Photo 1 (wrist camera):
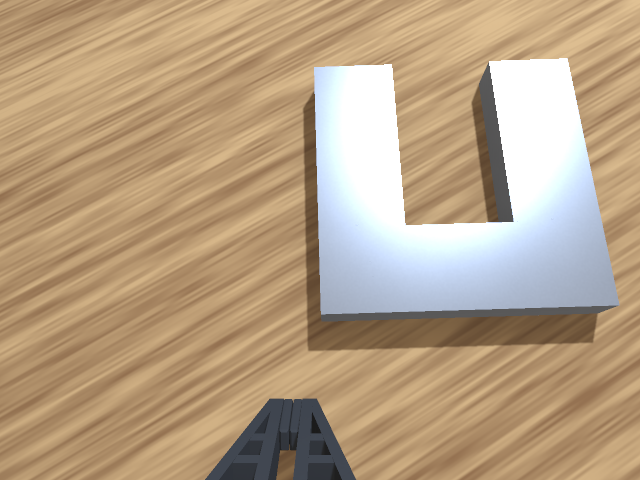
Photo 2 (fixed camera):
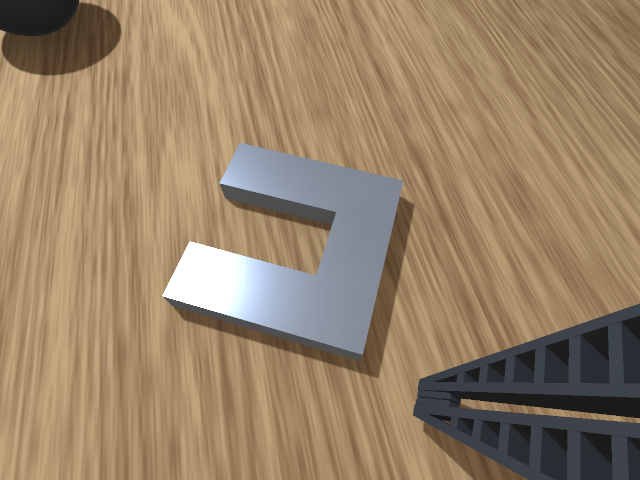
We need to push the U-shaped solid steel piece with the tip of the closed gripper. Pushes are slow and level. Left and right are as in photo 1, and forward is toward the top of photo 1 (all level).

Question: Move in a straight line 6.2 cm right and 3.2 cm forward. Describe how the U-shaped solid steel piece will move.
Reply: It slides, and turns counterclockwise by about 10° (seen from above).
